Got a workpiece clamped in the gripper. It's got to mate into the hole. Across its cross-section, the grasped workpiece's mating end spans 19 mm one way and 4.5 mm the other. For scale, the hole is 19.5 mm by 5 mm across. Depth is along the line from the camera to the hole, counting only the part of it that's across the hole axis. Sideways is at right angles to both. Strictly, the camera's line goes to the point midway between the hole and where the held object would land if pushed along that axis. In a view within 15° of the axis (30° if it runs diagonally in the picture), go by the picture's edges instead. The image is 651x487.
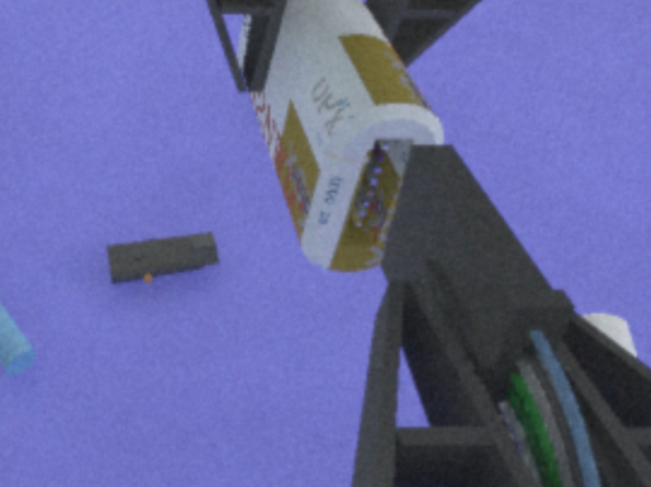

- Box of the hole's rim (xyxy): [339, 138, 415, 246]
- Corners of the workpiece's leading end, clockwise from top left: (410, 143), (450, 142), (415, 264), (379, 265)
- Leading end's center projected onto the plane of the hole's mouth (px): (388, 160)
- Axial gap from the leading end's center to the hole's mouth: 8.4 mm
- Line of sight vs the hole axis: 48.0°
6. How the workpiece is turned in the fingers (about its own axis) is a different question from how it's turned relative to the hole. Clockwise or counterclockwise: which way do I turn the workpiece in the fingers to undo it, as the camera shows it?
clockwise
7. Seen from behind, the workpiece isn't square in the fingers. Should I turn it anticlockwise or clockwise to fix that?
clockwise
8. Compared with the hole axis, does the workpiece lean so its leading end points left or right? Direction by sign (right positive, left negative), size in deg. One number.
-1.3
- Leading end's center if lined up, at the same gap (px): (398, 243)
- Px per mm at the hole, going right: 7.9
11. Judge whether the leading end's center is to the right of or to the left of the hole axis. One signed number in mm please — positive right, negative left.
3.4
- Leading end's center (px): (413, 207)
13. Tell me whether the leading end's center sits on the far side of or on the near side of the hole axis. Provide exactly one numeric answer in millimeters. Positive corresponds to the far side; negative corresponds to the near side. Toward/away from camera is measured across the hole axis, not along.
-5.2
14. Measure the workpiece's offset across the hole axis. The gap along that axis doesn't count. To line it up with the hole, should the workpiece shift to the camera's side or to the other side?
the other side
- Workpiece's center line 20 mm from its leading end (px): (490, 344)
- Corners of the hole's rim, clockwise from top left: (375, 138), (415, 138), (375, 246), (339, 246)
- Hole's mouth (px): (375, 195)
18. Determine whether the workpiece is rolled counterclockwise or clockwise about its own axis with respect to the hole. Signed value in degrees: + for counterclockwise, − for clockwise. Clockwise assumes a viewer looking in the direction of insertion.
3.0
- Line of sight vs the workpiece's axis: 46.4°
